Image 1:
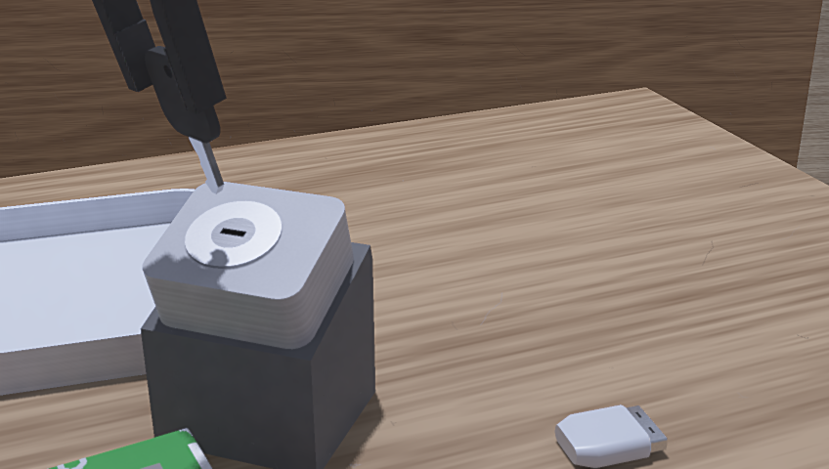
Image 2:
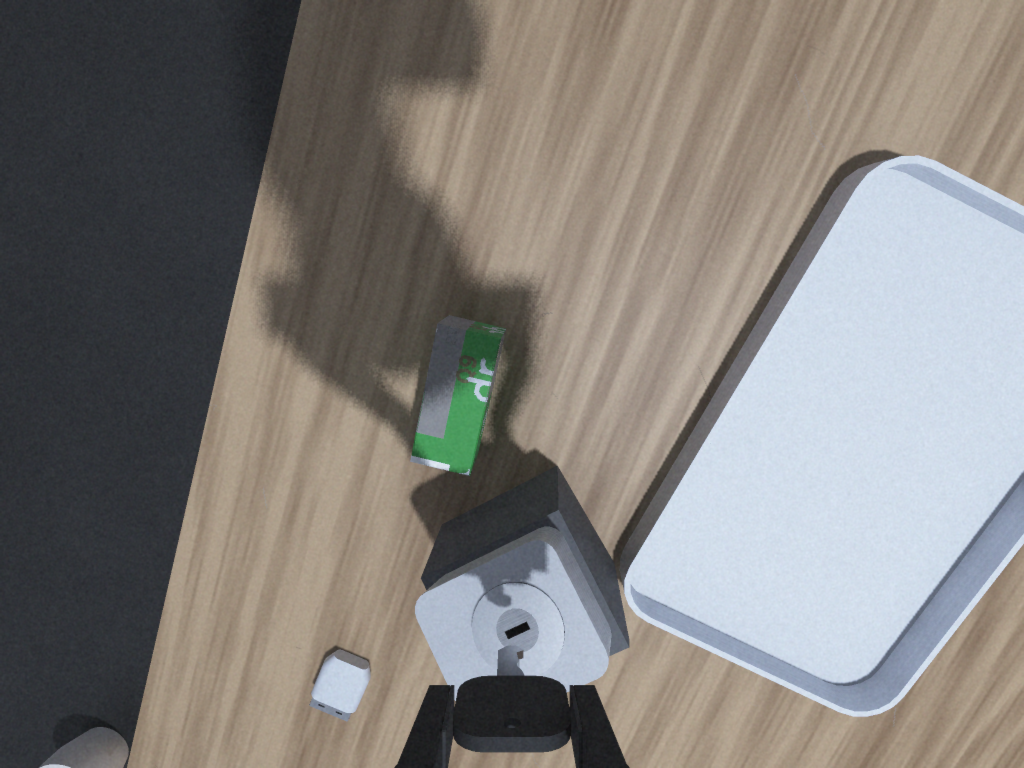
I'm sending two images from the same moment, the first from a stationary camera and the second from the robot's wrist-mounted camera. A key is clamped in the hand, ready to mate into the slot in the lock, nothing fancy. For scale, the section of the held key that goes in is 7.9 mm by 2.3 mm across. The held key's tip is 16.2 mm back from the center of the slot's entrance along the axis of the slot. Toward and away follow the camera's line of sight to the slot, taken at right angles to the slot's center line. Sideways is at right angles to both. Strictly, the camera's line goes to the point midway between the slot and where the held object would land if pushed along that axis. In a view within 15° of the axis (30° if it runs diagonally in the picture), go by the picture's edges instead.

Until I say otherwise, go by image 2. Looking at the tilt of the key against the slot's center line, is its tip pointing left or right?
Left
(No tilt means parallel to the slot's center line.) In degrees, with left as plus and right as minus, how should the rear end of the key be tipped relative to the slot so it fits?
+11°
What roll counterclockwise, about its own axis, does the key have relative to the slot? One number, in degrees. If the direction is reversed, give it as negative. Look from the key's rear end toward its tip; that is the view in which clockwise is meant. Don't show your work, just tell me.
-28
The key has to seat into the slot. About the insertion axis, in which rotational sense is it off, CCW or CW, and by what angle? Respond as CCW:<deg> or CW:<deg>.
CW:28
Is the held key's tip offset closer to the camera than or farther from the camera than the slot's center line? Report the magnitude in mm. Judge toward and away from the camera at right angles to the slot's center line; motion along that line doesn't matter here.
Closer, 1.3 mm
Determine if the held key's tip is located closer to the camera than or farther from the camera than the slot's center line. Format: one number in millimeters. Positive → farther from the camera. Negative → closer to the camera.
-1.3
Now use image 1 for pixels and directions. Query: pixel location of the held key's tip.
(217, 191)
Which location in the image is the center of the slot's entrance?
(233, 232)
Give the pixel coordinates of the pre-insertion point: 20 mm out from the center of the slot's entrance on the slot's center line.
(219, 182)
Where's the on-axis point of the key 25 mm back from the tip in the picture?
(190, 117)
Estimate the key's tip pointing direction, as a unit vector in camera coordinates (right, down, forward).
[0.22, 0.83, 0.51]
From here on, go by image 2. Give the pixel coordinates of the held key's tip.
(511, 649)
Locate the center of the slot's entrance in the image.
(517, 630)
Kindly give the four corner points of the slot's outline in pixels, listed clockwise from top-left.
(504, 631), (526, 621), (530, 629), (508, 639)
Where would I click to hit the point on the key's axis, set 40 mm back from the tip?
(511, 728)
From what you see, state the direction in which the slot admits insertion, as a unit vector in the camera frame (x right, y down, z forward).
[0.21, 0.03, 0.98]
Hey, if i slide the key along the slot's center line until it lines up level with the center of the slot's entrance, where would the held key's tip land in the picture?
(522, 628)
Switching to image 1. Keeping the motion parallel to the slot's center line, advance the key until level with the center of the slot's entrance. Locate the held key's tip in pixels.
(228, 231)
